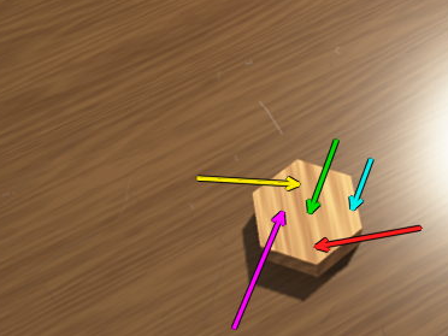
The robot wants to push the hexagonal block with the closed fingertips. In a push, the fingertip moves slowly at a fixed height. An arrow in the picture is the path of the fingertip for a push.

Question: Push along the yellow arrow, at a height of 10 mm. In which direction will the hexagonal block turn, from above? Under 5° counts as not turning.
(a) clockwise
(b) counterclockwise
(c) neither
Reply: a
